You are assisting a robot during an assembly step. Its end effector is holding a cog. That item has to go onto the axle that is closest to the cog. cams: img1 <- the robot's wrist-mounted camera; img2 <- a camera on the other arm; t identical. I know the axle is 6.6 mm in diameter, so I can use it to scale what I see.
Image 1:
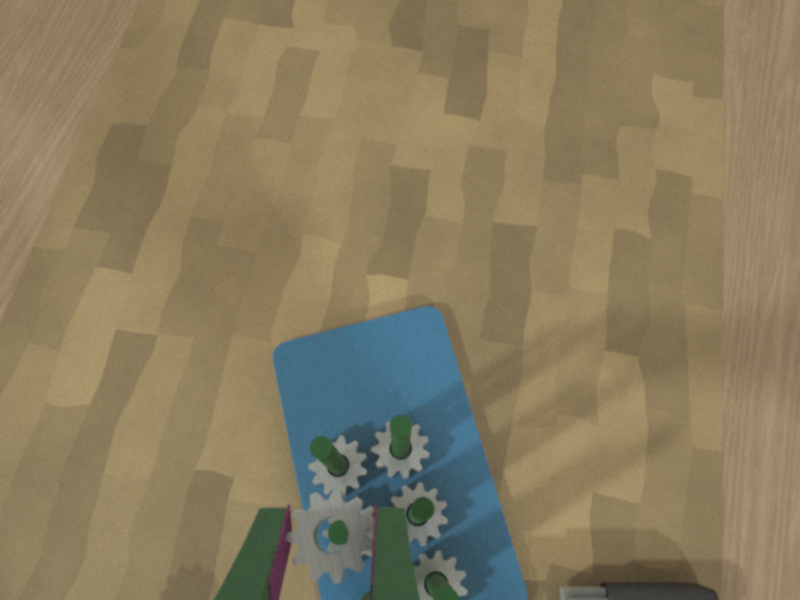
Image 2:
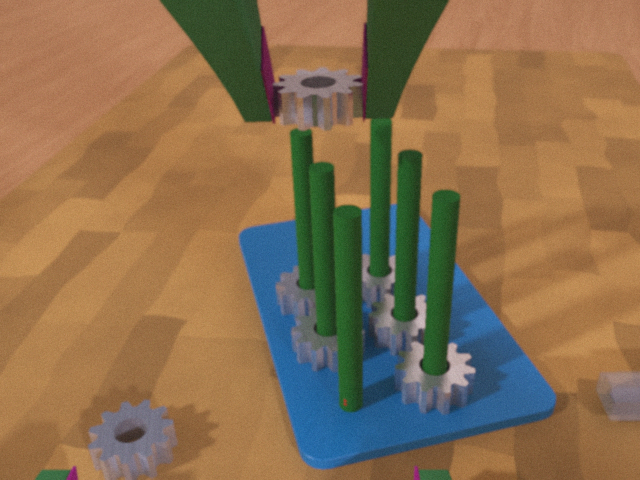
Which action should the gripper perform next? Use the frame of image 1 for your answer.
It's lined up and straight, so guide it straight on.
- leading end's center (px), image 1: [334, 535]
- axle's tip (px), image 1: [339, 532]
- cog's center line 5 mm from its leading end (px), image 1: [332, 535]
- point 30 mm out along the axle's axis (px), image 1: [328, 532]
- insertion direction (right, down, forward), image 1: [0.00, 0.35, 0.94]
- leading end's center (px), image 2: [319, 113]
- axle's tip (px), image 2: [321, 167]
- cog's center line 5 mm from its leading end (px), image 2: [318, 94]
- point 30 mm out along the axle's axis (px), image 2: [317, 52]
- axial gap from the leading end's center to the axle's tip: 14.9 mm
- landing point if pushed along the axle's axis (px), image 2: [321, 168]
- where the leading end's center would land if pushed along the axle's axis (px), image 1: [339, 534]
